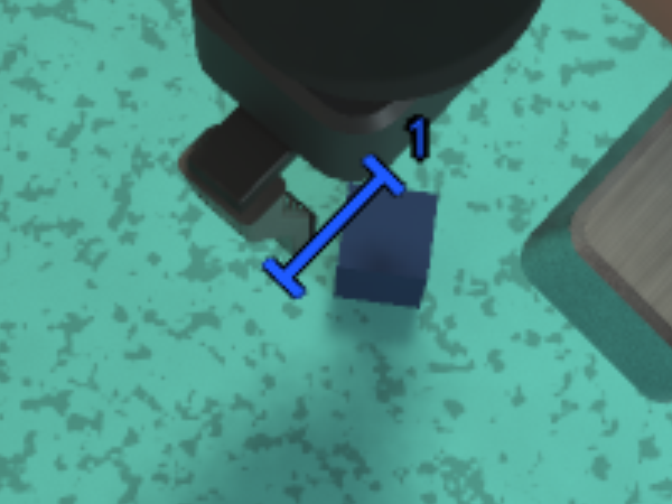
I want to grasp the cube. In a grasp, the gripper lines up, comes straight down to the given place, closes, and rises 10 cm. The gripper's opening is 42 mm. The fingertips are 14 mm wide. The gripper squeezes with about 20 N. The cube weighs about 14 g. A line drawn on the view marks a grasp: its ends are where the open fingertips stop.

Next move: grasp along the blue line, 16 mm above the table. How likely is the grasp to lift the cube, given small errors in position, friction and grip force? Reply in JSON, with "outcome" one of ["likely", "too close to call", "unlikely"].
{"outcome": "unlikely"}
